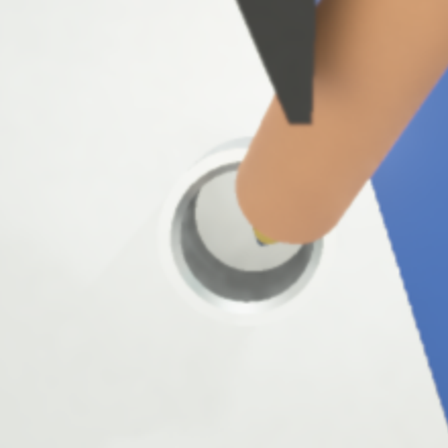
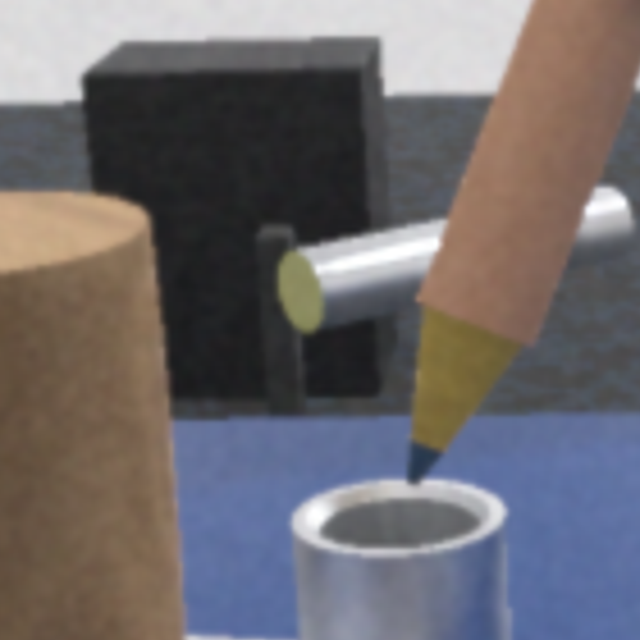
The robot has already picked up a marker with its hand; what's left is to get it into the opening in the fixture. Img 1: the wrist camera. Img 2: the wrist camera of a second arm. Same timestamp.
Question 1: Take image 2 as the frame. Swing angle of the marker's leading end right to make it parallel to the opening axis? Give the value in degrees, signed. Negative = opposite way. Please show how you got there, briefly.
Leading end at [412, 484]
50 mm back along its center line: [573, 71]
If it were straight, that would be at [388, 41]
The difference has a component of 187.8 px right
At about 9.14 px/mm, that's 187.8 / 9.14 = 20.5 mm
Its back end leans asin(20.5 / 50) = 24° that way, so its leading end points left
So: 24

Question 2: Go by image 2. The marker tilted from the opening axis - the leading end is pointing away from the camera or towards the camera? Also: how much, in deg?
Towards, 15 deg

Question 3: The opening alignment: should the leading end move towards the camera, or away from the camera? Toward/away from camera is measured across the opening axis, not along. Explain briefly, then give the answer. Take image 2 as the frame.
Leading end at [412, 484], opening at [398, 515]
Gap along the axis ≈ 4.2 mm
Pushed straight in, it lands at [413, 518]
Its miss has a component of 3.7 px towards the camera
Scale that way ≈ 3.05 px/mm
Offset = 3.7 / 3.05 = 1.2 mm
So: Away
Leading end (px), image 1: [261, 241]
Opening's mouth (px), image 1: [247, 237]
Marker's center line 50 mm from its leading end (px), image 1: [350, 89]
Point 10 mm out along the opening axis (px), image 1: [244, 245]
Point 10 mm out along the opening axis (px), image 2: [394, 433]
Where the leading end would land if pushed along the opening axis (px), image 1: [262, 237]
